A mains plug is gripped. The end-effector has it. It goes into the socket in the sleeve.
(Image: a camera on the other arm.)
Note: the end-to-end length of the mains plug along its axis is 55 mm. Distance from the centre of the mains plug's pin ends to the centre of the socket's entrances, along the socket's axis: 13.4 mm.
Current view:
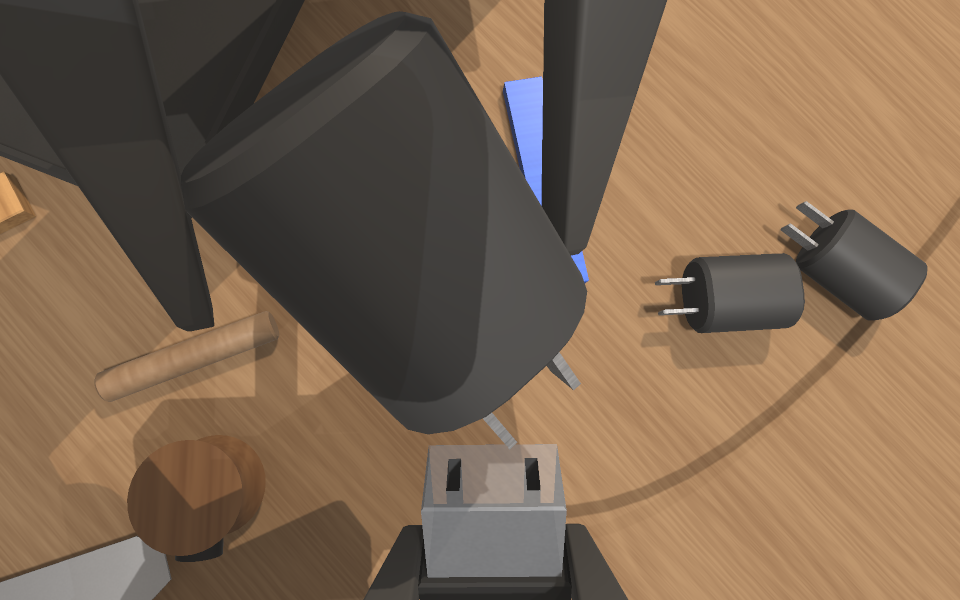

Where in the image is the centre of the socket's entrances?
(493, 474)
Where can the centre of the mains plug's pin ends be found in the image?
(535, 407)
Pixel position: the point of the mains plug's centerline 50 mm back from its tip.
(322, 132)
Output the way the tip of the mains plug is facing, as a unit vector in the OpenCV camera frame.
[0.50, 0.68, 0.53]
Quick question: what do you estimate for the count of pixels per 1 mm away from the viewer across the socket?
4.7
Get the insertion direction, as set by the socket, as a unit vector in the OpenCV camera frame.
[0.02, 0.87, 0.50]
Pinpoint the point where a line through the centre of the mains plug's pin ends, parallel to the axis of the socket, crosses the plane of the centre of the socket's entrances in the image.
(533, 471)
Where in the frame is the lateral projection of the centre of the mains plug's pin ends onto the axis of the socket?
(492, 409)
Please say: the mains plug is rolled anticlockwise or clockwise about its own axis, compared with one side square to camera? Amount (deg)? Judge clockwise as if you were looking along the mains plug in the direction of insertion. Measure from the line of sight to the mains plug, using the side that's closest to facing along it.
Anticlockwise, 6.0°
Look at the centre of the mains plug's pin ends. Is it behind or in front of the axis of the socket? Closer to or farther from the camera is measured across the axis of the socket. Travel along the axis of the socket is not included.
Behind
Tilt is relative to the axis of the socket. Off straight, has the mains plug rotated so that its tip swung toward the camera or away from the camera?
Away from the camera
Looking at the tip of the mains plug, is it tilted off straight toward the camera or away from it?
Away
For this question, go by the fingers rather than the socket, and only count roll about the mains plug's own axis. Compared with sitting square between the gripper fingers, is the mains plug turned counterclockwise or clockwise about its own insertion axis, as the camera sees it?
Counterclockwise
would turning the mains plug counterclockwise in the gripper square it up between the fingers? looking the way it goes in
no
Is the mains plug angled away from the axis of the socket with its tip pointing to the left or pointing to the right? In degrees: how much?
Right, 28.5°
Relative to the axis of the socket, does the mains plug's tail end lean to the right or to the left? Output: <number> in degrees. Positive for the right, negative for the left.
-28.5
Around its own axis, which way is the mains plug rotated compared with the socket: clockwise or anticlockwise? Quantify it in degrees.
Anticlockwise, 28.3°
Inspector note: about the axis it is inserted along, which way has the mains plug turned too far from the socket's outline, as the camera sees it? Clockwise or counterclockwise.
counterclockwise
